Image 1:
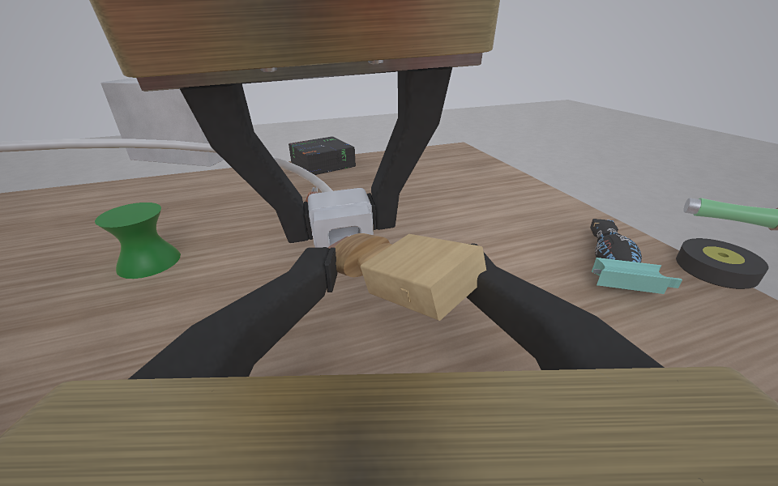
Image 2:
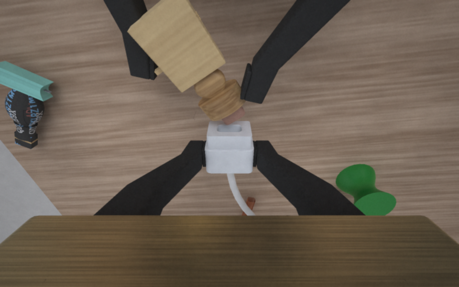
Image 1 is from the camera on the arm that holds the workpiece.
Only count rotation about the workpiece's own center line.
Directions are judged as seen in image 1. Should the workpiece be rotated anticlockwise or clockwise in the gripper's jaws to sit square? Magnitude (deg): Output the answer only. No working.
clockwise, 18°
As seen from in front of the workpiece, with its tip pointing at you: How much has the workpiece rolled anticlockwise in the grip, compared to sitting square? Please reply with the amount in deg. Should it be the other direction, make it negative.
-18
